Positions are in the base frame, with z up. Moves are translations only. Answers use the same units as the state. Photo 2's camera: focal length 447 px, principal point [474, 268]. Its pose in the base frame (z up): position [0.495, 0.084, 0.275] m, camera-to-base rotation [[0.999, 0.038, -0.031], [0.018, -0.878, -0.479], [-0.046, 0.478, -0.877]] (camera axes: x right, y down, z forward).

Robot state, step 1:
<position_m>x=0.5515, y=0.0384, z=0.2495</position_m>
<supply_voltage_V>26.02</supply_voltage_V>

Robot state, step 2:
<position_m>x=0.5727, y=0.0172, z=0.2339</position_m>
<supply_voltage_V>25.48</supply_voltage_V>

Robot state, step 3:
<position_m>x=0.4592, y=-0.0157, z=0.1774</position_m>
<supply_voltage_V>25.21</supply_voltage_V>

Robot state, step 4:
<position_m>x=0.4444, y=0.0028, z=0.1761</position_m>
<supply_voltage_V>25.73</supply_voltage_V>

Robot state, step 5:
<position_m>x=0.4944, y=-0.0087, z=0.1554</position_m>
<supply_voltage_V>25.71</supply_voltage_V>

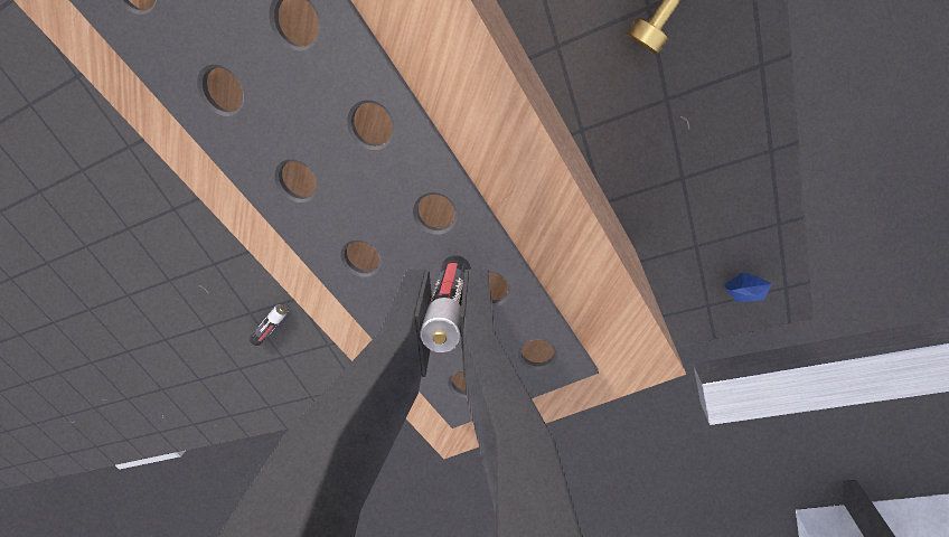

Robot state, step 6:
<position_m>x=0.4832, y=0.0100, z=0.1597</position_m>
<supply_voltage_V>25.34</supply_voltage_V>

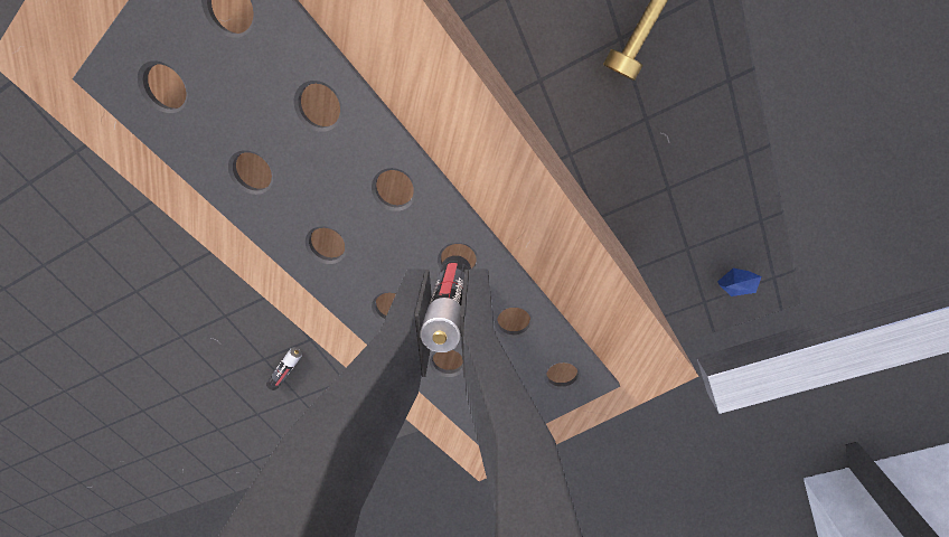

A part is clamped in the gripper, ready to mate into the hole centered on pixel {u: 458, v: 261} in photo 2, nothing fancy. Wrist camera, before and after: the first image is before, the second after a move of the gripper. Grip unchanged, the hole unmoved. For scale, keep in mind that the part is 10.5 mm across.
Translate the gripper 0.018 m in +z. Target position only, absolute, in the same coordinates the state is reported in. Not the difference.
x=0.4832, y=0.0100, z=0.1777
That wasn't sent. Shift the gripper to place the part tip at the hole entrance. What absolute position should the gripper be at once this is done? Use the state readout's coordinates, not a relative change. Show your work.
Now at x=0.4832, y=0.0100, z=0.1597
Move by x=0.0000, y=-0.0018, z=-0.0093
x: 0.4832 + 0.0000 = 0.4832
y: 0.0100 - 0.0018 = 0.0082
z: 0.1597 - 0.0093 = 0.1504
=> x=0.4832, y=0.0082, z=0.1504
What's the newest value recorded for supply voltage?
25.34 V
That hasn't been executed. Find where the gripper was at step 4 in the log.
x=0.4444, y=0.0028, z=0.1761
